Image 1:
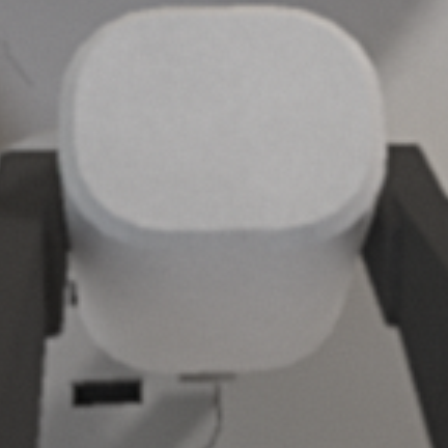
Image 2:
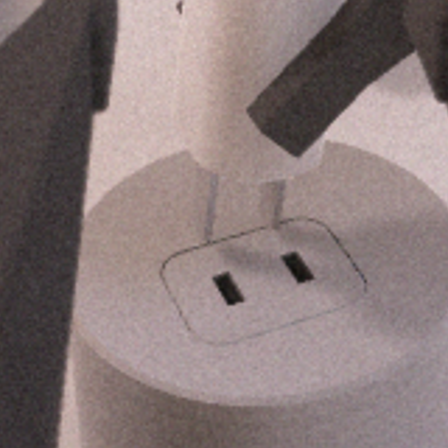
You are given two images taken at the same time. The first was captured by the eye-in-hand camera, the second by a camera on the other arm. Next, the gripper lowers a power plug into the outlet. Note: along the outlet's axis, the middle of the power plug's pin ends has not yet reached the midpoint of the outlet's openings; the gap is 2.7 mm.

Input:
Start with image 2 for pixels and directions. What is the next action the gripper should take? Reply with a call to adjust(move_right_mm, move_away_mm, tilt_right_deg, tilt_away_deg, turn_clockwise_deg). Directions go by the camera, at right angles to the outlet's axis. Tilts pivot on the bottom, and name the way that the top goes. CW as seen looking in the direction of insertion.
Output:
adjust(4.4, -10.5, -8, -3, -1)
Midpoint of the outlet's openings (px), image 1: (105, 341)
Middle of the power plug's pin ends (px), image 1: (205, 322)
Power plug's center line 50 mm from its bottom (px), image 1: (220, 151)
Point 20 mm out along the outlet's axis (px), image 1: (101, 259)
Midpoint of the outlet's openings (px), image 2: (263, 277)
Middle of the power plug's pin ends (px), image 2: (235, 227)
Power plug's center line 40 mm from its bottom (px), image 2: (259, 27)
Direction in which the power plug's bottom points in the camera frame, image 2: [-0.13, 0.91, 0.40]
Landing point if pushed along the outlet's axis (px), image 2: (235, 239)
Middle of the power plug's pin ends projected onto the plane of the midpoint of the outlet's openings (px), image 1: (204, 332)
